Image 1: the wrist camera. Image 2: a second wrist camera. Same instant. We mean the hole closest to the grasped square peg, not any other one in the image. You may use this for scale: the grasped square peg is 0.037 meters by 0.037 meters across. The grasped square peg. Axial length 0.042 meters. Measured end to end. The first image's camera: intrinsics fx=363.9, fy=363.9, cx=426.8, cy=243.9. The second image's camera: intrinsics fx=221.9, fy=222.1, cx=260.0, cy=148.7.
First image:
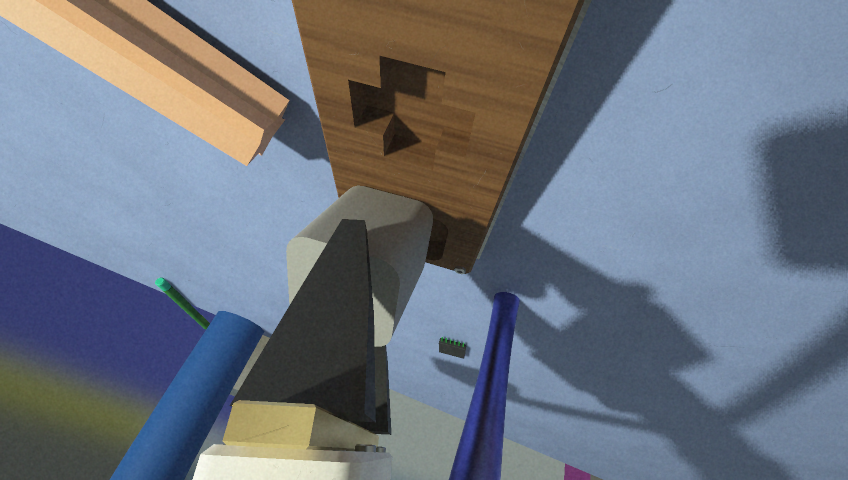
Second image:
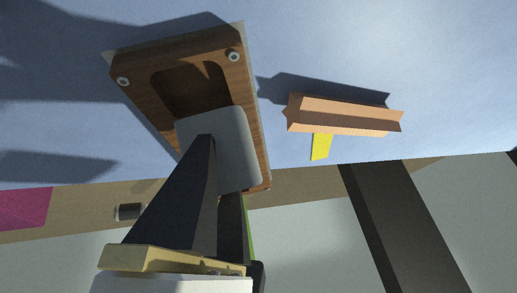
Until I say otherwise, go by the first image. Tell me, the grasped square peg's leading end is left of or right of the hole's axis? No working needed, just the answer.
left
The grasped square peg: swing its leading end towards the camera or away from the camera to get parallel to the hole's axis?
towards
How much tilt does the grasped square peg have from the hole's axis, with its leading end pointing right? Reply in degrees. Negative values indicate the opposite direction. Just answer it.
7
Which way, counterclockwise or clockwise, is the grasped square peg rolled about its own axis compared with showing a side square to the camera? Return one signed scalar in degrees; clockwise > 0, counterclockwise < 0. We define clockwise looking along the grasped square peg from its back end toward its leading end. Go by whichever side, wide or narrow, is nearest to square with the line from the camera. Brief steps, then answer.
Across its leading end, its midline runs from [344, 221] to [428, 245]
Square to the camera, that would run from [348, 207] to [421, 259]
So it's rolled about 24° counterclockwise
Answer: -24
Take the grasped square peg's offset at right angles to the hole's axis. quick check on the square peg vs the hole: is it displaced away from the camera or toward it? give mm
toward the camera, 11.5 mm
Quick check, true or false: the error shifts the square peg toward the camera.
True
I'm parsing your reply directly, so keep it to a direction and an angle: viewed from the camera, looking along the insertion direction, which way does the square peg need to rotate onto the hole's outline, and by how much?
clockwise 2°
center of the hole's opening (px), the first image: [405, 233]
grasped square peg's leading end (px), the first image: [385, 233]
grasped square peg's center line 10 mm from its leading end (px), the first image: [376, 245]
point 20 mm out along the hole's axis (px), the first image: [391, 271]
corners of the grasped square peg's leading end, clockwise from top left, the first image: [345, 181], [436, 205], [421, 280], [342, 257]
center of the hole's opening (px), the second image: [195, 93]
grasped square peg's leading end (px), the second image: [213, 119]
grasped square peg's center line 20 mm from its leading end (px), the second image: [221, 152]
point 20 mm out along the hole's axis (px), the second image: [196, 121]
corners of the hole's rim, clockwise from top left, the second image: [143, 74], [218, 57], [235, 108], [177, 122]
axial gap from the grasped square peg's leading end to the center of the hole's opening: 9.9 mm
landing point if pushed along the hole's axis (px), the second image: [212, 107]
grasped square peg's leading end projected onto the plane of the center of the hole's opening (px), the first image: [393, 214]
